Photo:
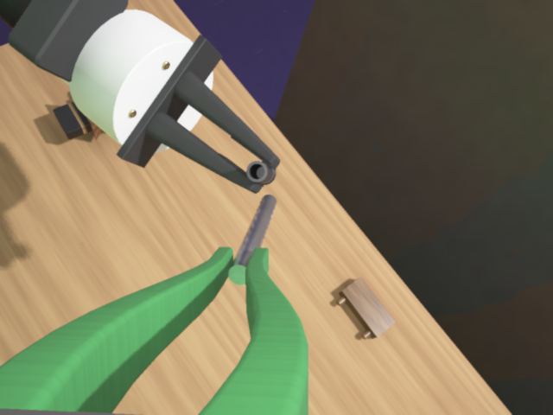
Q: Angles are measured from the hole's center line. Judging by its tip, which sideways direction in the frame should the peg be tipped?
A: Left

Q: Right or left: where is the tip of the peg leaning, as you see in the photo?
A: right

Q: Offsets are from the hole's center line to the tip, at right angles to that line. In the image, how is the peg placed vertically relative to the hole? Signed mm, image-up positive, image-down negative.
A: -15 mm

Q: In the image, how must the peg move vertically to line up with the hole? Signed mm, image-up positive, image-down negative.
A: +15 mm

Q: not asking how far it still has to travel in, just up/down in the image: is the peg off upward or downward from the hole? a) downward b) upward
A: a

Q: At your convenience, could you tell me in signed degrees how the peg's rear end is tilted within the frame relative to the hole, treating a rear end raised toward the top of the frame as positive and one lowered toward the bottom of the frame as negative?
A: -17.7°

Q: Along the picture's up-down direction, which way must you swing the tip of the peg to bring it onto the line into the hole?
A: Downward

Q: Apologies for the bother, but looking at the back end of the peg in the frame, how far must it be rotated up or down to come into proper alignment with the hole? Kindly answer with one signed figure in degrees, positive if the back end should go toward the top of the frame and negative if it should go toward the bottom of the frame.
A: +17.7°

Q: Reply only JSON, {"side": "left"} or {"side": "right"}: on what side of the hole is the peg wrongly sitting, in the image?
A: {"side": "right"}

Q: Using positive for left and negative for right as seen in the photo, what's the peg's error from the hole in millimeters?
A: -7 mm

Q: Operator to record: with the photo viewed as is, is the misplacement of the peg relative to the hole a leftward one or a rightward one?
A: Rightward
